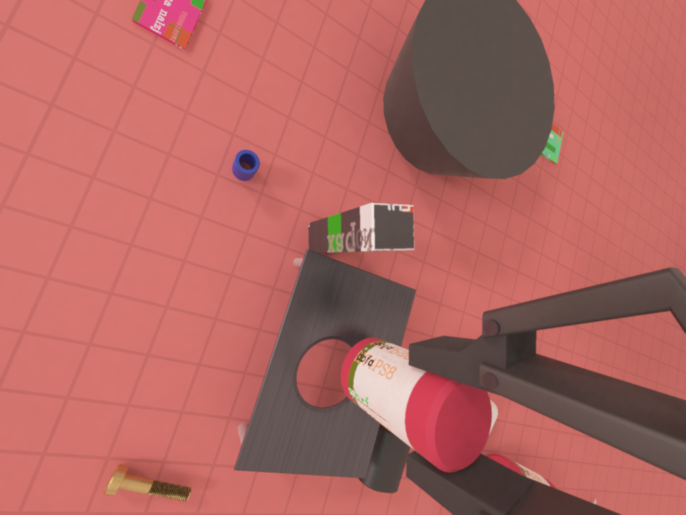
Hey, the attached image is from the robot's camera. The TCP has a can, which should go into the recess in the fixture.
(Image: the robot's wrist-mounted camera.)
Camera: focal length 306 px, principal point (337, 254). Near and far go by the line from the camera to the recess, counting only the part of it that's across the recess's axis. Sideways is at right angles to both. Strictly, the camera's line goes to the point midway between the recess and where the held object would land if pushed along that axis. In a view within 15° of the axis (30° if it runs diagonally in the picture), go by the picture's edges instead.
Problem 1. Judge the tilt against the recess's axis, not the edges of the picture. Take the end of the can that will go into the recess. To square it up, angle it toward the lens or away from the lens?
Away from the lens

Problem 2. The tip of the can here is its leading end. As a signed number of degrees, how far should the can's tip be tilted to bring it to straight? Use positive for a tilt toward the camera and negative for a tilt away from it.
-4°

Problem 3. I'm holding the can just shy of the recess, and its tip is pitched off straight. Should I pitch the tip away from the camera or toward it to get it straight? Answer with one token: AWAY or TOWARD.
AWAY

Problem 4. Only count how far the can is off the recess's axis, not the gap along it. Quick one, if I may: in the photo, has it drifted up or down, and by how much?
Up, 13 mm

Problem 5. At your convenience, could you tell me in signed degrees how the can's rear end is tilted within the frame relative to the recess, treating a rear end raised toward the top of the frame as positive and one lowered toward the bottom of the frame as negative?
+3°

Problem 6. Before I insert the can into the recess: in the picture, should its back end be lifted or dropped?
Dropped

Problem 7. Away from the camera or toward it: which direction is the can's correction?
Toward the camera.
